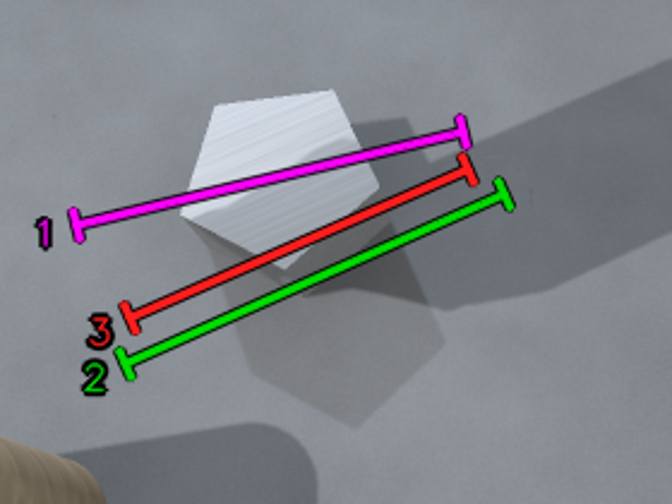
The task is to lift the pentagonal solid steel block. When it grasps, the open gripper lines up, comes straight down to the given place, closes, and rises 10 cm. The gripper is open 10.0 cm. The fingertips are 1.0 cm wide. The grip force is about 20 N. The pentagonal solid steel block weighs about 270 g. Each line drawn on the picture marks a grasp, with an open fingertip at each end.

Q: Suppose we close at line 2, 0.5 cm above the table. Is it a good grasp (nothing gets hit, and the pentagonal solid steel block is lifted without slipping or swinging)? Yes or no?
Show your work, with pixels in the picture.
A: Open fingertips: (125, 363) and (504, 194)
Way in: clear.
The fingers overlap it by 1.9 cm from their tips.
They only catch its edge, so the first finger pushes it aside.
Answer: No
